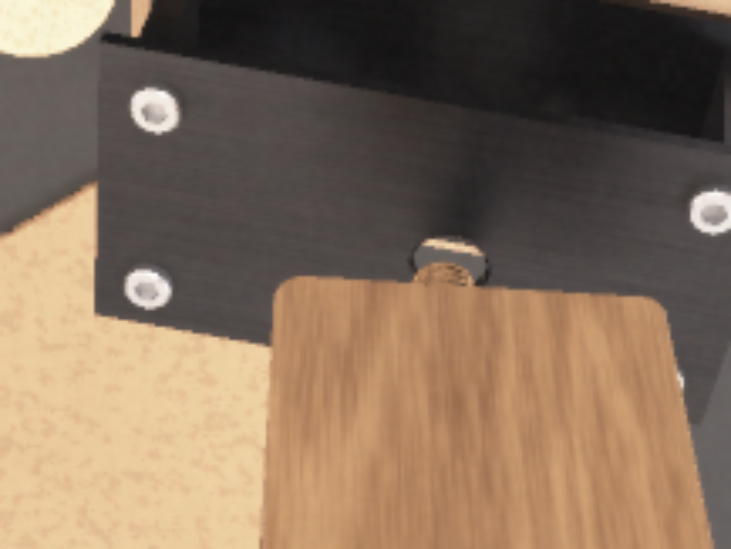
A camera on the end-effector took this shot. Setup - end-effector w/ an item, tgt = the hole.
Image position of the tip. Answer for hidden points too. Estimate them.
(442, 286)
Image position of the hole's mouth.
(448, 269)
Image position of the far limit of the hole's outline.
(443, 297)
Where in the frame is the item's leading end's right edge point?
(473, 289)
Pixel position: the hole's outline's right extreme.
(485, 275)
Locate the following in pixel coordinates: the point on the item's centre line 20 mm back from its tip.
(451, 423)
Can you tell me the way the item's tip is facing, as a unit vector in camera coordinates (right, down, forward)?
[0.00, -0.66, 0.75]
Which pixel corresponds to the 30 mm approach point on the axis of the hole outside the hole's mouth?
(411, 490)
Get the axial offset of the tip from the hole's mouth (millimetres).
4
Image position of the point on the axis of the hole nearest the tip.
(443, 297)
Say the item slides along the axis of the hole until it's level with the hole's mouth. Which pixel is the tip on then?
(447, 258)
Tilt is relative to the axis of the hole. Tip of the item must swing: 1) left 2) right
2
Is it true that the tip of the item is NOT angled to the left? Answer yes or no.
no
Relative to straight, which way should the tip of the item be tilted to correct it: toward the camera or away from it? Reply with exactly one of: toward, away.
toward
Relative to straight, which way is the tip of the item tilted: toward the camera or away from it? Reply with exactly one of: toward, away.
away
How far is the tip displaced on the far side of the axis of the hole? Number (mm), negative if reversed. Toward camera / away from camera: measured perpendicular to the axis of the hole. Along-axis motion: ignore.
-1
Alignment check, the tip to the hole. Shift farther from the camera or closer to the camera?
Farther
